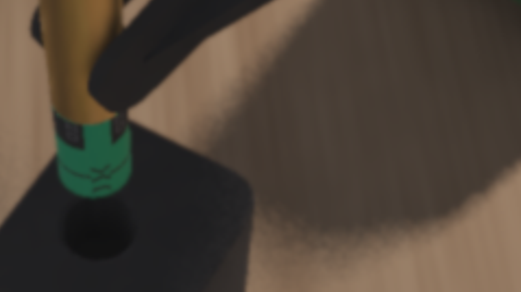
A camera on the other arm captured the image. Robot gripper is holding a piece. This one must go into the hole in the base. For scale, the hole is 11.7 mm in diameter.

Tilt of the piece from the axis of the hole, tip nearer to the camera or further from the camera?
nearer
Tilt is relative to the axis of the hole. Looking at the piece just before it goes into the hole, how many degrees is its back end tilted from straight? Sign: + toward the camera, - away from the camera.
-4.6°
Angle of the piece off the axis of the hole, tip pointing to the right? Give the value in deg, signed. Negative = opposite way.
0.0
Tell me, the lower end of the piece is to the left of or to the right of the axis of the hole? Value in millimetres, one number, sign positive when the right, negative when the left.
0.1
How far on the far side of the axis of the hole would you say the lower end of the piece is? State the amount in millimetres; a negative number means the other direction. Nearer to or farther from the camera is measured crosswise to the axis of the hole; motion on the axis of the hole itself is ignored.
0.0
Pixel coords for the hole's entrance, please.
(99, 225)
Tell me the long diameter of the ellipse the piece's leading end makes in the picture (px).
69 px
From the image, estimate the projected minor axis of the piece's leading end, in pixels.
55 px
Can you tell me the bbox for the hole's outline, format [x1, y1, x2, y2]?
[62, 193, 136, 258]
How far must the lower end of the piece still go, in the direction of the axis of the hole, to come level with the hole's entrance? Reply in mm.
16.5 mm
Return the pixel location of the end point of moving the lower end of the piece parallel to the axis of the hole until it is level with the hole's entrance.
(99, 225)
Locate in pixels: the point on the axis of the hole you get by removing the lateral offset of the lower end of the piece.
(94, 168)
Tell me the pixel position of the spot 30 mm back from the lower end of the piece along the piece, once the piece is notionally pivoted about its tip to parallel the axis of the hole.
(84, 43)
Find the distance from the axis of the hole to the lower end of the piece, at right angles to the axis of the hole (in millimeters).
0.1 mm
